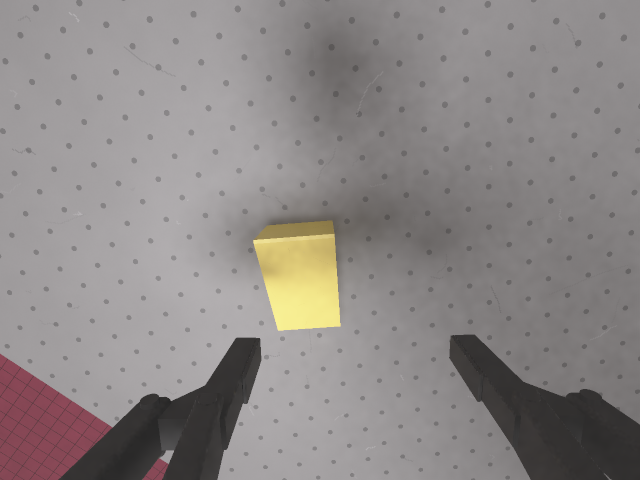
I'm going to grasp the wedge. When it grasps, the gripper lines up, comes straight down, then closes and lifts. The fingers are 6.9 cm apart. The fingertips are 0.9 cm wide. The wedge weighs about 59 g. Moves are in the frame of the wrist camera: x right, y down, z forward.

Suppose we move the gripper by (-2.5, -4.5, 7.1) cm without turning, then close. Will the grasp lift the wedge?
Yes.

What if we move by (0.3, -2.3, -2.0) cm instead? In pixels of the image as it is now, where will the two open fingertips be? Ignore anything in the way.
(260, 294) and (483, 290)

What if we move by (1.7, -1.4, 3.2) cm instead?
(308, 297) and (460, 294)
